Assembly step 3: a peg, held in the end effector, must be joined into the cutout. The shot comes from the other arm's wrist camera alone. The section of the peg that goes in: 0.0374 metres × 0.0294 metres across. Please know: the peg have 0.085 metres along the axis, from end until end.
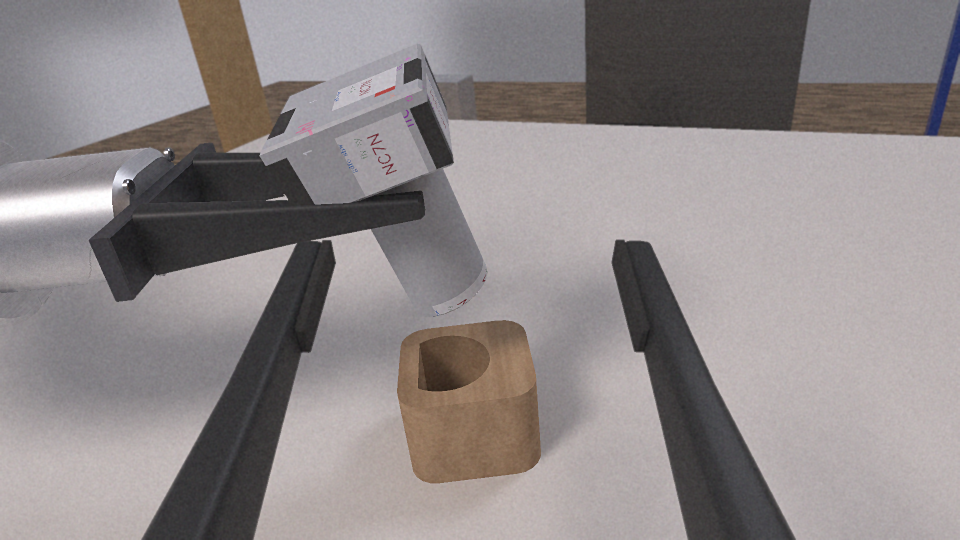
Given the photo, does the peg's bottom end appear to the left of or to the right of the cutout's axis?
right

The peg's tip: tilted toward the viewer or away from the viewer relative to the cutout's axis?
away

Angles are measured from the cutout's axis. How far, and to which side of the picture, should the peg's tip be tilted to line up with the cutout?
16° to the left

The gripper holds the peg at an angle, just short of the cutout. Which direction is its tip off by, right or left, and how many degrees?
Right, 16 degrees

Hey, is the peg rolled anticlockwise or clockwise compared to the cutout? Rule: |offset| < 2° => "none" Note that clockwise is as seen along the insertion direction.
none
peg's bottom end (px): x=444, y=286
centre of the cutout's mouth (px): x=445, y=361
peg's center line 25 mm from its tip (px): x=419, y=237
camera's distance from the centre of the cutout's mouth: 26.5 cm
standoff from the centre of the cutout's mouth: 37 mm
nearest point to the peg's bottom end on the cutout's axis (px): x=433, y=287
